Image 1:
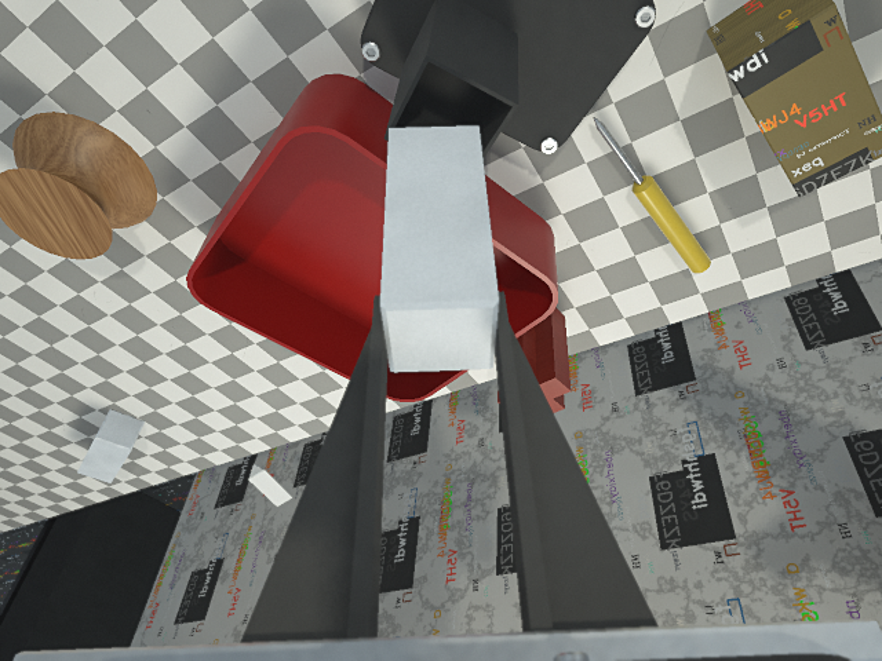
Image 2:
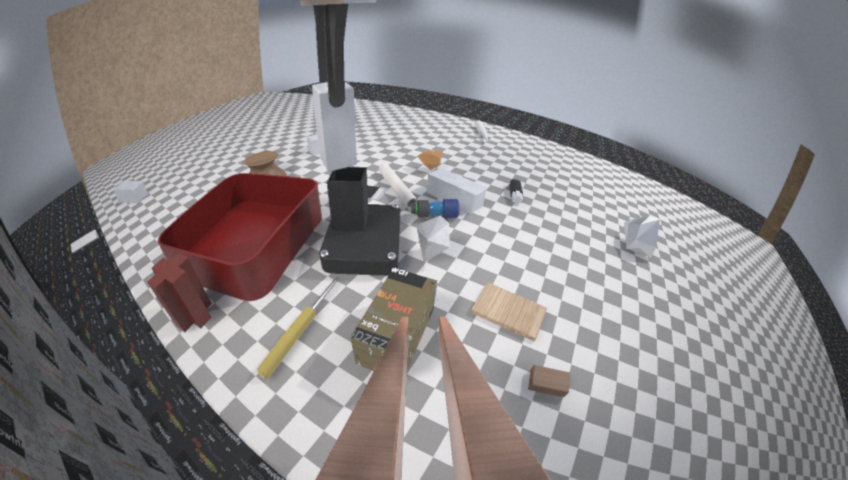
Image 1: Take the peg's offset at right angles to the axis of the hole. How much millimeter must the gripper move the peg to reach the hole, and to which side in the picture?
3 mm to the right
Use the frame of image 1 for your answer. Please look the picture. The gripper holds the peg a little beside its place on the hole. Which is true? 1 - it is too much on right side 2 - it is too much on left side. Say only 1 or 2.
2
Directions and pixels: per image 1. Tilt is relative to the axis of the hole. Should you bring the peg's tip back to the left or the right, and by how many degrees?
The right, 6°
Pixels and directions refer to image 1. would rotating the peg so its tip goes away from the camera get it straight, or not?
yes
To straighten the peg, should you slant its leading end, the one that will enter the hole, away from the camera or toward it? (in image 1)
away
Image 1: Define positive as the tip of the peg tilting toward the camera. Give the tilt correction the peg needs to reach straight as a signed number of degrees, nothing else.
-2
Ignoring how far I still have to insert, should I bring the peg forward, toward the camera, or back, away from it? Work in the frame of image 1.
I should bring it forward.
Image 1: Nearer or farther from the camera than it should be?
farther
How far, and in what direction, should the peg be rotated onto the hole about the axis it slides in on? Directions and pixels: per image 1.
28 degrees clockwise
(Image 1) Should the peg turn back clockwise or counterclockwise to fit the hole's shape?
clockwise
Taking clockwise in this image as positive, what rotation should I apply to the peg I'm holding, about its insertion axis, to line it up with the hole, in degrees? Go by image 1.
+28°
